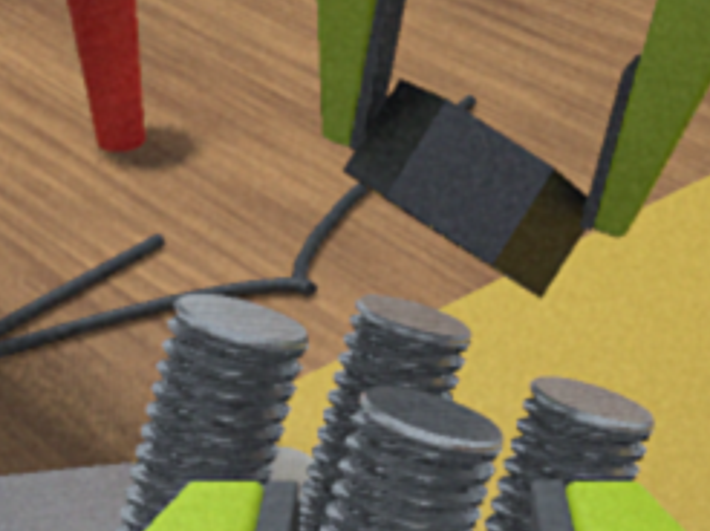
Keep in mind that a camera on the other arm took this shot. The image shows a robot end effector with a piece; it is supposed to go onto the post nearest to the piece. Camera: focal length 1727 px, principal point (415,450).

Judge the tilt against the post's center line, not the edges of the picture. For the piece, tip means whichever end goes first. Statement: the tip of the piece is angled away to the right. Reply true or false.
false
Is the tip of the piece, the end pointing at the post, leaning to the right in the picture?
No
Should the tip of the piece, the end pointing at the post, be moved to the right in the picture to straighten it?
Yes
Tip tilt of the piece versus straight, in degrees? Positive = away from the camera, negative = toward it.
-10°
